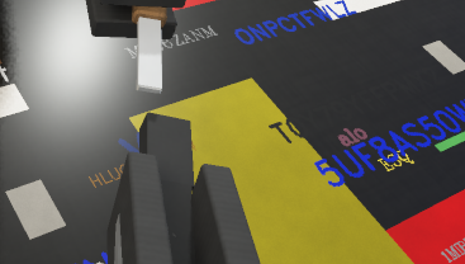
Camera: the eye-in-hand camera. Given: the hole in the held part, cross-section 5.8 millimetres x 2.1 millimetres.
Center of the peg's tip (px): (149, 90)
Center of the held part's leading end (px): (164, 124)
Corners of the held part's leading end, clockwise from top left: (147, 111), (191, 119), (181, 137), (139, 128)
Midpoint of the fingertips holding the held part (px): (166, 201)
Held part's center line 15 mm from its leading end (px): (166, 179)
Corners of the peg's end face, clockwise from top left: (138, 85), (162, 89), (160, 95), (136, 91)

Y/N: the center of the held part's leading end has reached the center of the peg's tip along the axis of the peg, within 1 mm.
No
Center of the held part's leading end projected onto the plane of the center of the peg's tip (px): (164, 110)

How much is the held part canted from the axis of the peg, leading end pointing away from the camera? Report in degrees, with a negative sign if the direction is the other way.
0.0

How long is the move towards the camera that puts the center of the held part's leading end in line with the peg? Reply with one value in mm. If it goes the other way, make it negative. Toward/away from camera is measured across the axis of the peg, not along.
7

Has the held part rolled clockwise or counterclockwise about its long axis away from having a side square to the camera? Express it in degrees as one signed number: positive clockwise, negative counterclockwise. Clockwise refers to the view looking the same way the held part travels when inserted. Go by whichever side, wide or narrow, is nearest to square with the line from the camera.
19.1

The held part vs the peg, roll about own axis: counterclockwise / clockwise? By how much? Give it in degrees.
3.2° clockwise

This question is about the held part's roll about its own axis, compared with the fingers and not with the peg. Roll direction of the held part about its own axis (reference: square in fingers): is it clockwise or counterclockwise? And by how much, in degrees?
3.2° clockwise
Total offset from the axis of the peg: 8 mm
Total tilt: 0.2°
